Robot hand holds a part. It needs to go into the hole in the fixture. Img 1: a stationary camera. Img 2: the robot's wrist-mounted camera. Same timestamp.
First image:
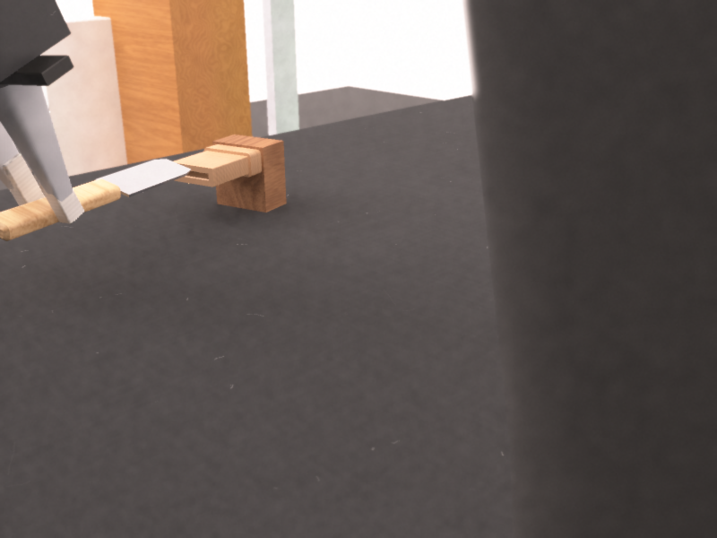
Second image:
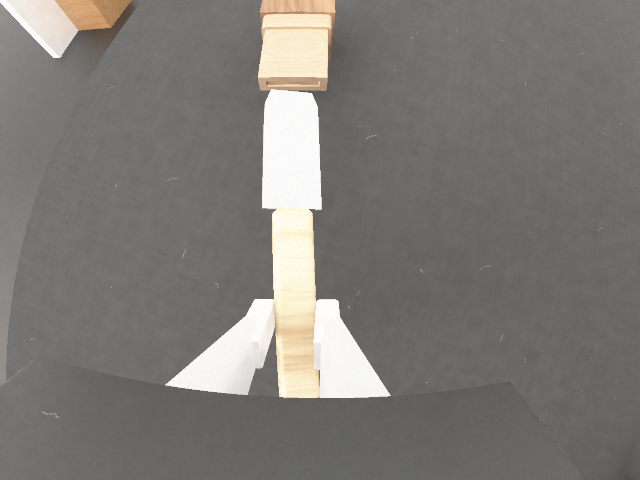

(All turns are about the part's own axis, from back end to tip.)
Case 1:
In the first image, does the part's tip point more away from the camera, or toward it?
Away
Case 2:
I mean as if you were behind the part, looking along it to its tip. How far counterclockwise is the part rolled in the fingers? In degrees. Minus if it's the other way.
-16.1
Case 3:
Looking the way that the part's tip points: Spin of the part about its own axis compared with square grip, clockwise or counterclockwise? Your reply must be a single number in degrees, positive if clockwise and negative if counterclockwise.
16.1
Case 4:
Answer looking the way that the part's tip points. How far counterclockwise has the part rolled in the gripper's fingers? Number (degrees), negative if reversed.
-16.1
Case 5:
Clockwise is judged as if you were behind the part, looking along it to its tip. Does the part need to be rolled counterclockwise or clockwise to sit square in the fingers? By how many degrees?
Counterclockwise, 16.1°
